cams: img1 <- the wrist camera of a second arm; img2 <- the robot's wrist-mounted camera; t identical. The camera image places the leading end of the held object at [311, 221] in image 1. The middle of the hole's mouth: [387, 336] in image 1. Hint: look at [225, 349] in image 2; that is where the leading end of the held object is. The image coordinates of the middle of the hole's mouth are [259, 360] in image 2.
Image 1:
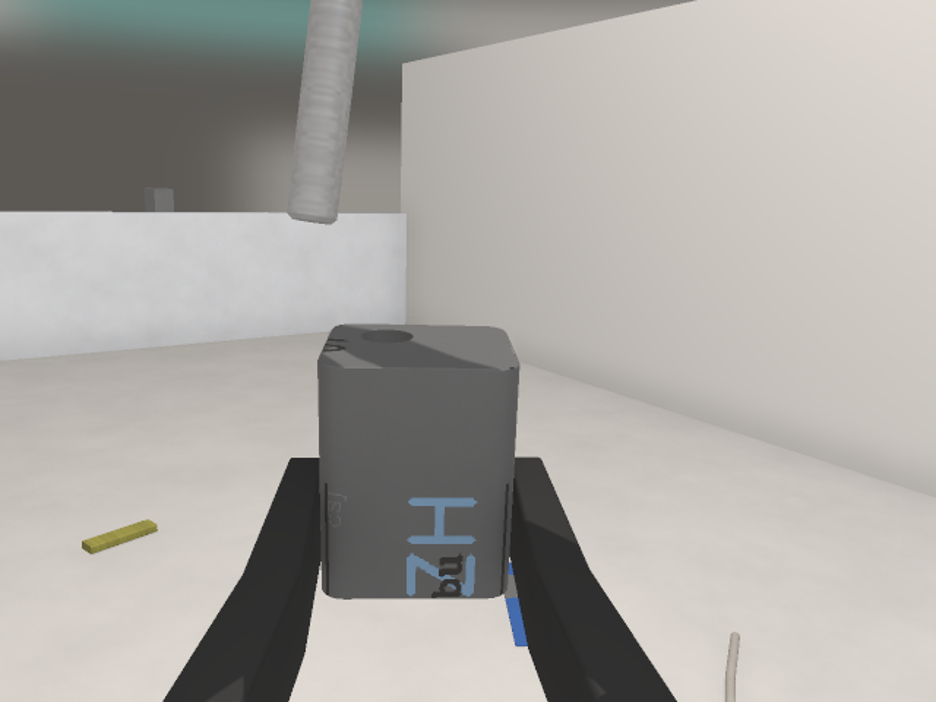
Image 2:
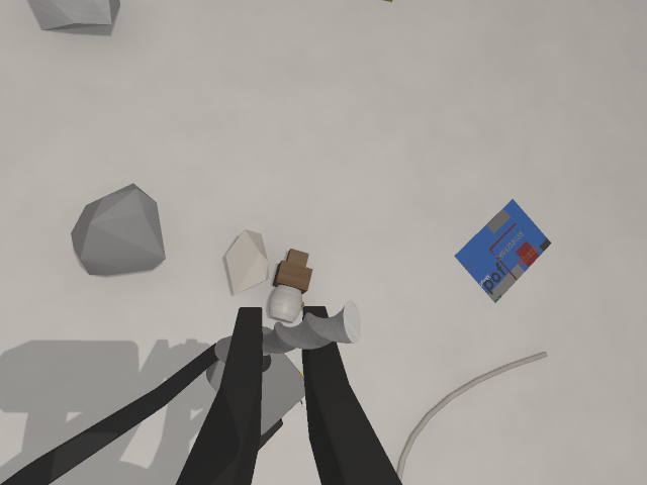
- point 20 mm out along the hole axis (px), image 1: [387, 219]
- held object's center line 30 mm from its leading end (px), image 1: [334, 24]
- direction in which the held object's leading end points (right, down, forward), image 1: [-0.13, 0.99, 0.09]
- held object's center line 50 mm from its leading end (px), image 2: [274, 338]
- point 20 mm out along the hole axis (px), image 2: [264, 360]
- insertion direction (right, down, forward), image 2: [-0.22, 0.21, 0.95]
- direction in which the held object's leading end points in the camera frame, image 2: [-0.41, 0.23, 0.88]
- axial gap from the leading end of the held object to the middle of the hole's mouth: 0.020 m
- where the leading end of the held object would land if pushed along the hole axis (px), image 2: [223, 350]
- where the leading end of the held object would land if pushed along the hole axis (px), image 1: [314, 346]

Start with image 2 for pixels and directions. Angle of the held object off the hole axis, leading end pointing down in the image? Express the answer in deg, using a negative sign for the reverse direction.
2

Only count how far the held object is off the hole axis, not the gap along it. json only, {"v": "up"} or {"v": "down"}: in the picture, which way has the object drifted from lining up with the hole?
{"v": "up"}

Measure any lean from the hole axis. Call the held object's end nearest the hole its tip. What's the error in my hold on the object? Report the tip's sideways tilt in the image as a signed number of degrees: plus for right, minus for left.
-12°

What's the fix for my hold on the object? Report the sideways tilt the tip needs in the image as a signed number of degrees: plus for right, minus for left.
12°

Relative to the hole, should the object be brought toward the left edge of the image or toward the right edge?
It should be brought toward the right edge.

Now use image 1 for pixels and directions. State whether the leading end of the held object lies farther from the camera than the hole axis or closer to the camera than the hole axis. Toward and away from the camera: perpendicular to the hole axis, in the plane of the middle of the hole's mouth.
closer

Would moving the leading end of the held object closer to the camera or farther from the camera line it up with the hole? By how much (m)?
farther, 0.007 m
